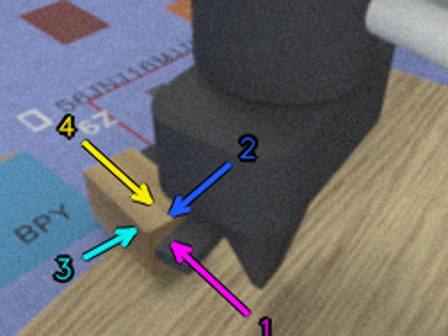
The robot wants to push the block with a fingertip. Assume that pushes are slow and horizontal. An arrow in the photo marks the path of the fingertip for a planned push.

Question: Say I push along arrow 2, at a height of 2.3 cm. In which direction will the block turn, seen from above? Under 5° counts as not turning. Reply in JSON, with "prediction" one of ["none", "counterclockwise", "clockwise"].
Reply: {"prediction": "clockwise"}
